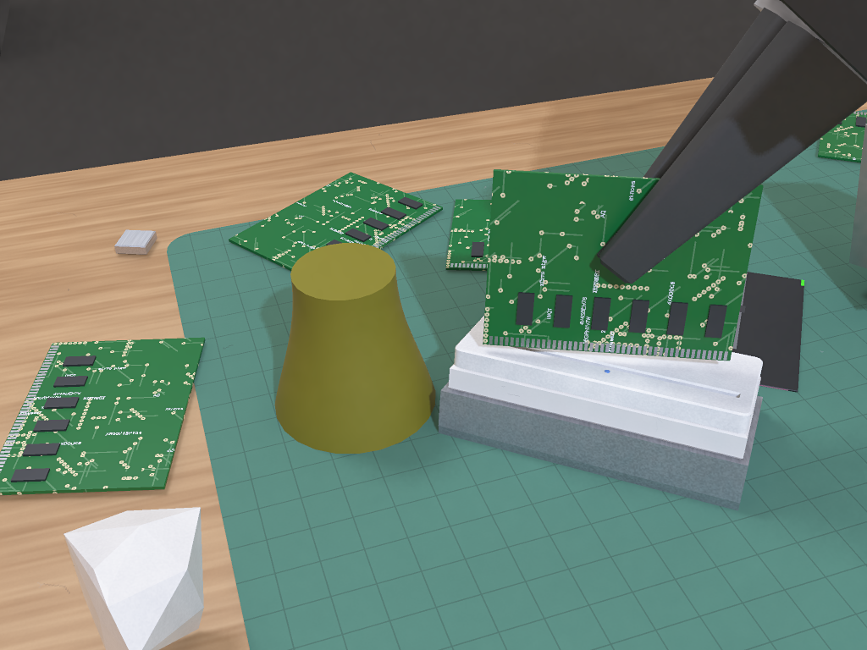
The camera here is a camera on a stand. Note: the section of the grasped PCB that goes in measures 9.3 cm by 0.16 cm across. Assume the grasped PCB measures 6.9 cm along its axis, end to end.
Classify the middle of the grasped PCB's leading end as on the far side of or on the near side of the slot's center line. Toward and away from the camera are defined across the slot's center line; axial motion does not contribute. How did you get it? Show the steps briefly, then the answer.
Leading end at [605, 352], slot at [610, 366]
Gap along the axis ≈ 4.1 mm
Pushed straight in, it lands at [603, 361]
Its miss has a component of 3.9 px to the far side
Scale that way ≈ 1.15 px/mm
Offset = 3.9 / 1.15 = 3.4 mm
So: far side
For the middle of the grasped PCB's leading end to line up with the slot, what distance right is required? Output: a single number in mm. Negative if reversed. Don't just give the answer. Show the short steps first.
Leading end at [605, 352], slot at [610, 366]
Gap along the axis ≈ 4.1 mm
Pushed straight in, it lands at [603, 361]
Its miss has a component of 6.9 px left
Scale that way ≈ 2.68 px/mm
Offset = 6.9 / 2.68 = 2.6 mm
So: 2.6
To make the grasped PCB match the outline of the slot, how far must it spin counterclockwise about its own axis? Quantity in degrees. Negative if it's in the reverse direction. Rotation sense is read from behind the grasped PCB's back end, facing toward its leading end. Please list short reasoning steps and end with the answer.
Across its leading end, its midline runs from [488, 344] to [723, 359]
Matched to the slot, that would run from [495, 329] to [724, 376]
So it's rolled about 17° counterclockwise
So: -17
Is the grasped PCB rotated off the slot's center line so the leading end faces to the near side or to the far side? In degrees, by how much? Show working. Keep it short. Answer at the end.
If it were straight, the grasped PCB would be seen about 65° from end-on
It's seen about 63° from end-on
Its back end leans 65 - 63 = 2° to the near side, so its leading end points to the far side
So: far side, 2 deg
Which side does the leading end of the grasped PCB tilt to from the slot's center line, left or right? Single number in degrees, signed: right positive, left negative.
1
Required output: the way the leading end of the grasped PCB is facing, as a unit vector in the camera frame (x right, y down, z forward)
[-0.03, 0.89, 0.45]
